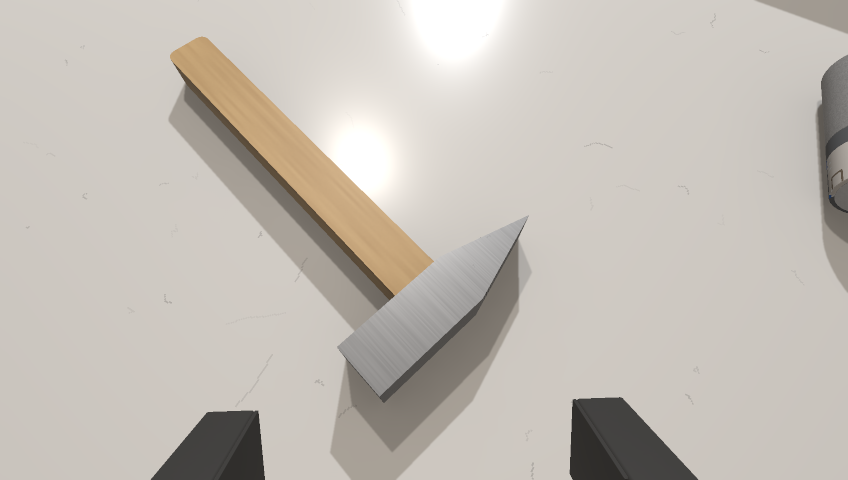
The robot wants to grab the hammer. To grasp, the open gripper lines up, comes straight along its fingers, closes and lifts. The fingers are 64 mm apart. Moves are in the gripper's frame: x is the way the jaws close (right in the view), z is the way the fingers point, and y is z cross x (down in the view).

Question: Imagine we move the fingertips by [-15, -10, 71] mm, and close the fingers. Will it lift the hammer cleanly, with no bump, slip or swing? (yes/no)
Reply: no
